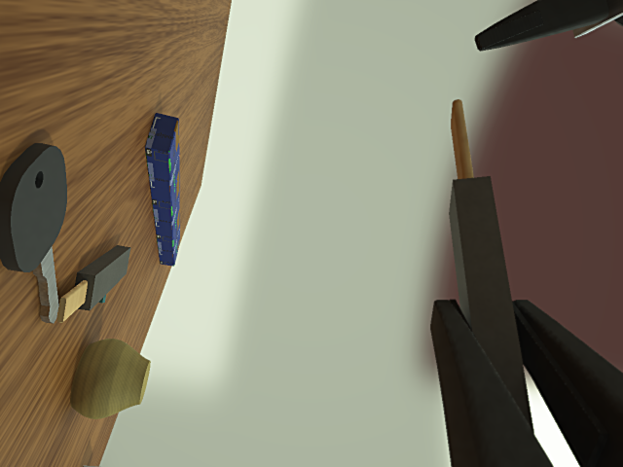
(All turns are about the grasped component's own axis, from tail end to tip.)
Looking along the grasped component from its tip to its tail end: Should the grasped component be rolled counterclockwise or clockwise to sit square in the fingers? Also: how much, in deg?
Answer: 13.5° counterclockwise

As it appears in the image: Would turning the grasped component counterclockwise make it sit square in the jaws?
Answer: No
